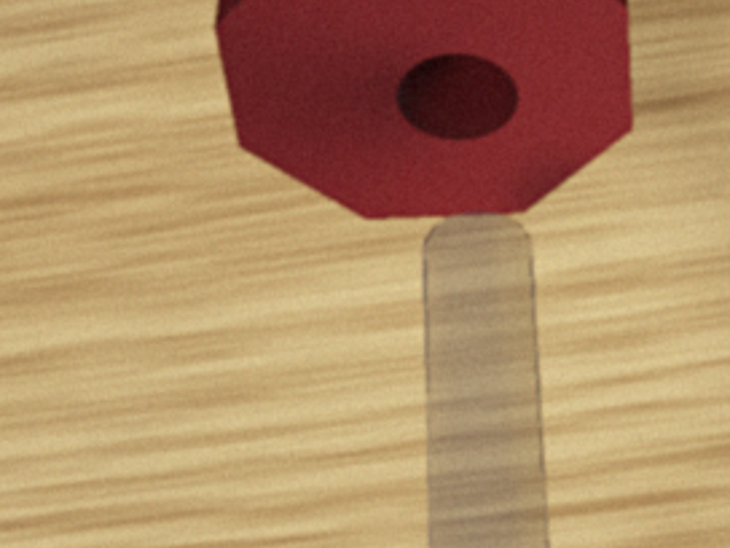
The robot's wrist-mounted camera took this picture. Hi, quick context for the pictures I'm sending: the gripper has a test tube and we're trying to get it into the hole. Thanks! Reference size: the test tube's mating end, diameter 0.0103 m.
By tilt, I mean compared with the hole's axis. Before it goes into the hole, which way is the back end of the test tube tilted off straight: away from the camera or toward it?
The back end is tilted 9° away from the camera.
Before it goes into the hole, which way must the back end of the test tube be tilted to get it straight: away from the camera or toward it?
The back end must be tilted 9° toward the camera.
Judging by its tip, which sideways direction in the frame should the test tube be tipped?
Right
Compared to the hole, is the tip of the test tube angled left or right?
Left.
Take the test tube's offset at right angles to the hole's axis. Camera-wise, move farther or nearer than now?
Farther
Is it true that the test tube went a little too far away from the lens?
No
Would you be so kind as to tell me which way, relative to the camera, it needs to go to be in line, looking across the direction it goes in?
Away from the camera
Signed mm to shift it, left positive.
2.2 mm
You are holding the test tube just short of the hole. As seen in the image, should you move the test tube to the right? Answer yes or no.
No
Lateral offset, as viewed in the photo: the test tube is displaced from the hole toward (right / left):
Right
